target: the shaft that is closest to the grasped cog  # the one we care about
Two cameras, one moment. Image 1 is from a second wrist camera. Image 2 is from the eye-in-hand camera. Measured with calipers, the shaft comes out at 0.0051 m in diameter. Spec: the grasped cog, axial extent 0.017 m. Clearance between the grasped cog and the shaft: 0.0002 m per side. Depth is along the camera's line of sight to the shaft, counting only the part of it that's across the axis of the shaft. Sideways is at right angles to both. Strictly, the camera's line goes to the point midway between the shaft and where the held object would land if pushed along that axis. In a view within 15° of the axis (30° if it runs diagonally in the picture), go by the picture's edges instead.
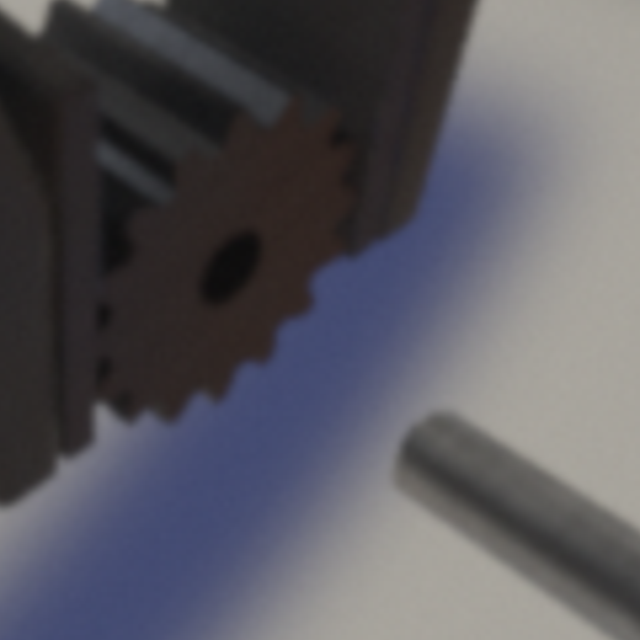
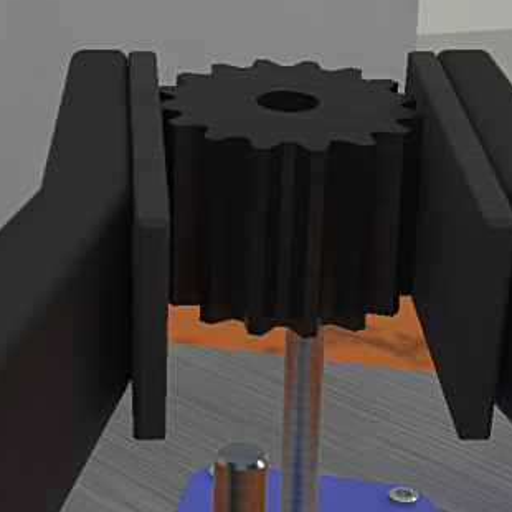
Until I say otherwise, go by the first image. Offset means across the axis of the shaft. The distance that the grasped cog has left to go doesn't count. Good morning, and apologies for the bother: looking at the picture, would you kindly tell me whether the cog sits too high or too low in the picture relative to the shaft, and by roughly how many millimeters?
Too high, by 3 mm
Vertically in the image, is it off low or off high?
High
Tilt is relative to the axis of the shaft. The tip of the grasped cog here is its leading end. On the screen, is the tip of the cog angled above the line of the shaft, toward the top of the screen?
No
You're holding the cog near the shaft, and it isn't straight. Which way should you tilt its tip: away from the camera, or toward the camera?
toward
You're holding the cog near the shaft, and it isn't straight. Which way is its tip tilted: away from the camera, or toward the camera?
away
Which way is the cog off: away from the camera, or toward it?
away
